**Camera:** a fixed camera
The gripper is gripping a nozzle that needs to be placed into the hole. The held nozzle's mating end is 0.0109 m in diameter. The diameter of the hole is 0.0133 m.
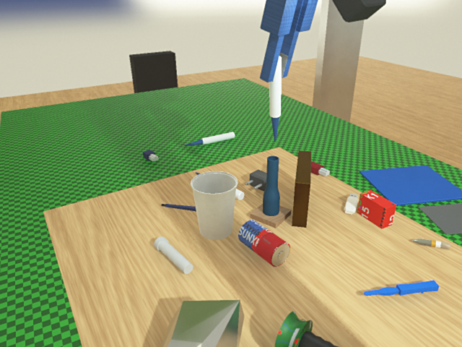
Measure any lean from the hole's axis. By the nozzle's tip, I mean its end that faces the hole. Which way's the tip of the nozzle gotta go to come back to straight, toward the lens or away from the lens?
Toward
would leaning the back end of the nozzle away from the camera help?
yes
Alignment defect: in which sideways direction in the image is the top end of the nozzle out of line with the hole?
Left
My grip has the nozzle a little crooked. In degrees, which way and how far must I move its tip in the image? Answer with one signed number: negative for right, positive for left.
2°
